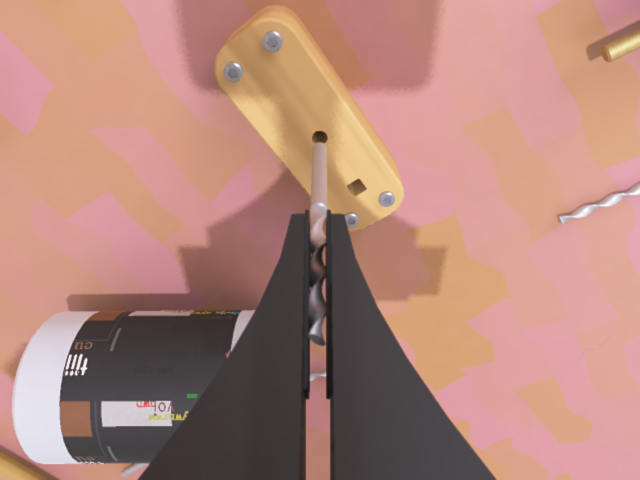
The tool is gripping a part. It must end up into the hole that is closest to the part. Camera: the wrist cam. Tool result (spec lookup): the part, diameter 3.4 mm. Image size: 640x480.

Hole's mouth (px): (319, 138)
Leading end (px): (319, 147)
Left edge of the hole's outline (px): (311, 138)
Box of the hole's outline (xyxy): [311, 130, 327, 145]
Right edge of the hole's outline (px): (327, 138)
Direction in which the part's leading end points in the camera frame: [0.01, -0.62, 0.79]
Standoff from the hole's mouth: 6.4 mm
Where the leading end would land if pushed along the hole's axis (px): (319, 137)
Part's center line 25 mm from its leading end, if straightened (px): (319, 199)
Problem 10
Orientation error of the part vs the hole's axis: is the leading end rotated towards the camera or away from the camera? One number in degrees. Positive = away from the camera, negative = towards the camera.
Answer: -3
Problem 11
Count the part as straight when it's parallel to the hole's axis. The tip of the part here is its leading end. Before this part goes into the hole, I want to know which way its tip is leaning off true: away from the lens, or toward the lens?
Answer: Toward the lens
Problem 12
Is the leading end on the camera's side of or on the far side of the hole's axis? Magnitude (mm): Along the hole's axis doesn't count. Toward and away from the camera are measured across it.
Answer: 0.2 mm to the camera's side
